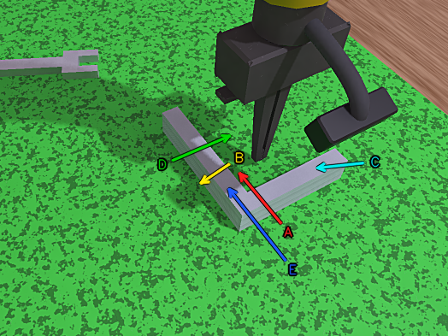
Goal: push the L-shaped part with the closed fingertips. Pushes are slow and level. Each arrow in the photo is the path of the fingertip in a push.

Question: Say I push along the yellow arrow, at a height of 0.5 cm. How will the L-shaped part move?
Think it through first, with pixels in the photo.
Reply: The push goes from (229, 164) to (201, 182).
In the photo, it goes mostly left.
The center of mass is at (243, 173). Projected to the push's height, it's at (242, 179).
The push's line passes above the center of mass.
Pushing left, above the center of mass, turns it counterclockwise.
Answer: It slides, and turns counterclockwise by about 15° (seen from above).
